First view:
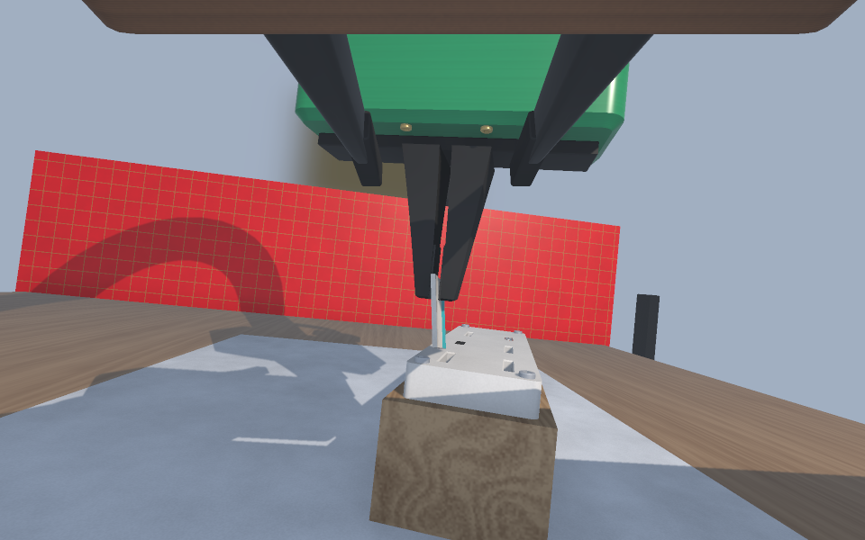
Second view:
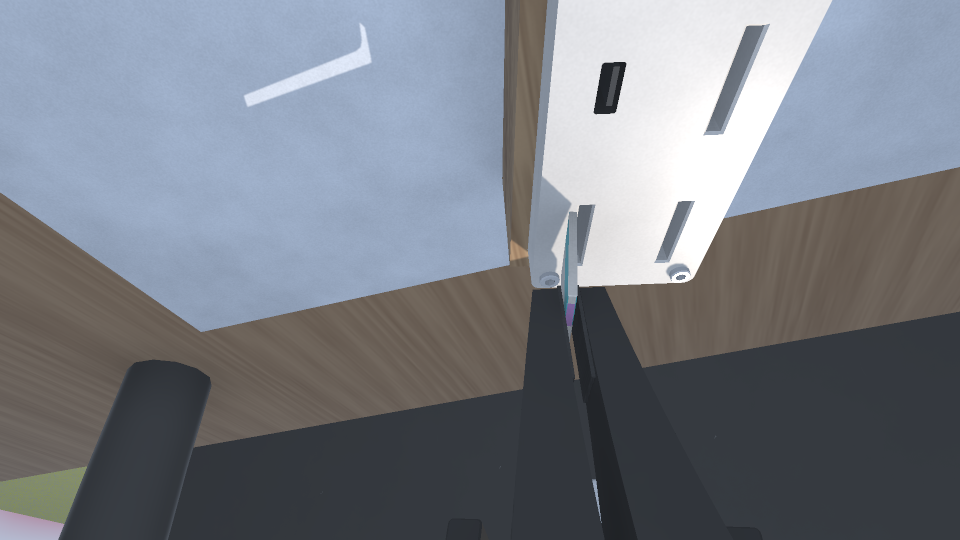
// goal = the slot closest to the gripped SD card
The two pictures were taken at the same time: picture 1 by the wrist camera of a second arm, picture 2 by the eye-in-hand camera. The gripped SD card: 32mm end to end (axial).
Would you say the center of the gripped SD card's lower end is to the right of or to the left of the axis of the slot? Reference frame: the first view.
left
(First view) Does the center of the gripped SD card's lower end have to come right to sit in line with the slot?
yes
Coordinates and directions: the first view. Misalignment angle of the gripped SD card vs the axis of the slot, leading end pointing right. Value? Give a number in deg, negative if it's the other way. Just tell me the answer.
+7.8
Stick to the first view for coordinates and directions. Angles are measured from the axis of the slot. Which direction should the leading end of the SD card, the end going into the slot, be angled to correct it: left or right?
left
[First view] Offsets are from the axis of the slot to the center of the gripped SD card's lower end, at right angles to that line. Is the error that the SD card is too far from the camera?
Yes
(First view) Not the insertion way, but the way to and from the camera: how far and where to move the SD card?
1.1 mm closer to the camera
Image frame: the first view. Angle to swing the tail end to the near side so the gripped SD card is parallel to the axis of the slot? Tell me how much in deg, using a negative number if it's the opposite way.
+10.4
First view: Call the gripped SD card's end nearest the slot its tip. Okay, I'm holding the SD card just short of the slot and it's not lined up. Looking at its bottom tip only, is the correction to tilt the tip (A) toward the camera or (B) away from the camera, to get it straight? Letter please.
B
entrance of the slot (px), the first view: x=447, y=356
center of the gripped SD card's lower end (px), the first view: x=439, y=348
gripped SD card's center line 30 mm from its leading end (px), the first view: x=437, y=282
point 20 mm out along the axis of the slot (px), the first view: x=451, y=312
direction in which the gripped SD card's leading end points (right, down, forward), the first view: [0.02, 0.98, -0.22]
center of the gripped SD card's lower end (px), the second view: x=568, y=245
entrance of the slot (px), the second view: x=580, y=237
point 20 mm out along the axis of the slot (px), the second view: x=591, y=294
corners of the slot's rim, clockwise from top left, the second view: x=579, y=206, x=592, y=206, x=580, y=264, x=569, y=265
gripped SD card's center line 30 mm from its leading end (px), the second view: x=567, y=324
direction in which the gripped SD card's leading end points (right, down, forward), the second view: [0.13, -0.68, 0.72]
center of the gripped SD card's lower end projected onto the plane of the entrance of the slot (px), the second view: x=567, y=237
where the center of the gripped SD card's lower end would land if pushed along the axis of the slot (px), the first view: x=438, y=355
